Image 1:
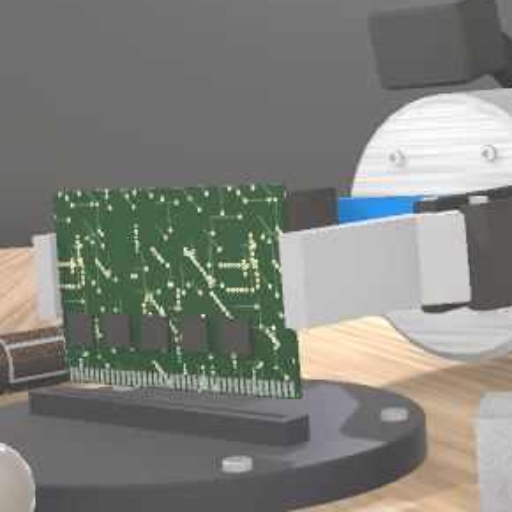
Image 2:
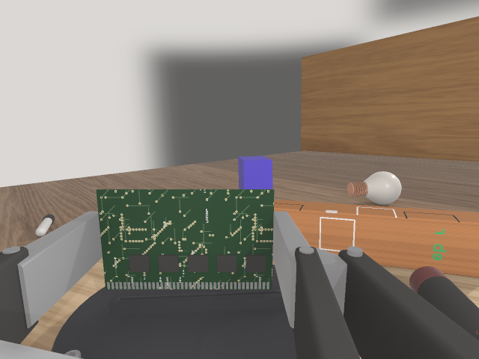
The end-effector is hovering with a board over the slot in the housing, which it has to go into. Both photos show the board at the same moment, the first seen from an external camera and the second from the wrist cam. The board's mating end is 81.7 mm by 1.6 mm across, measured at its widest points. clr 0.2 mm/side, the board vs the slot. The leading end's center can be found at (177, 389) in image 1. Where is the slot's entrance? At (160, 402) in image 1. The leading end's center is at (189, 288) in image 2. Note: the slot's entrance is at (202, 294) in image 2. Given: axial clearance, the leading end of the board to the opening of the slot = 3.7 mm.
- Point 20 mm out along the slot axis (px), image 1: (154, 323)
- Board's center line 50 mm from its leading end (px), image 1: (161, 189)
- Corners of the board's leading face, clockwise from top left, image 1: (72, 381), (76, 380), (296, 398), (292, 399)
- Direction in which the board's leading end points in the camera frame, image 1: [0.08, 1.00, -0.01]
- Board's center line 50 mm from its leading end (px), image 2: (185, 190)
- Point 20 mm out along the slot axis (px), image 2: (199, 257)
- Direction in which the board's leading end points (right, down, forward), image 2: [0.00, 0.98, 0.20]
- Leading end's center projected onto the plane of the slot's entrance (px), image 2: (189, 295)
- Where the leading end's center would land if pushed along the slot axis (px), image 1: (178, 404)
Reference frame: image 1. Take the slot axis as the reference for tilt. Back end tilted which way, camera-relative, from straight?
Away from the camera.
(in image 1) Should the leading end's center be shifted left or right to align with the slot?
Left
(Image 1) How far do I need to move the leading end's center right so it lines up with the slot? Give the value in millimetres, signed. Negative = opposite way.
-4.6
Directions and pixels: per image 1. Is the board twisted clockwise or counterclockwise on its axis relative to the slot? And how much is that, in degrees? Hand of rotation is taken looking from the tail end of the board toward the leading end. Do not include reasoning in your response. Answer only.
Clockwise, 1.7°
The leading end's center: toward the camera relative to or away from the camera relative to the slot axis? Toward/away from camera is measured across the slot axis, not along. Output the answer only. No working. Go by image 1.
Toward
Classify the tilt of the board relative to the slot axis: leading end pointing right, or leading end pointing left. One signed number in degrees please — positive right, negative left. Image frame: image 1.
+0.7
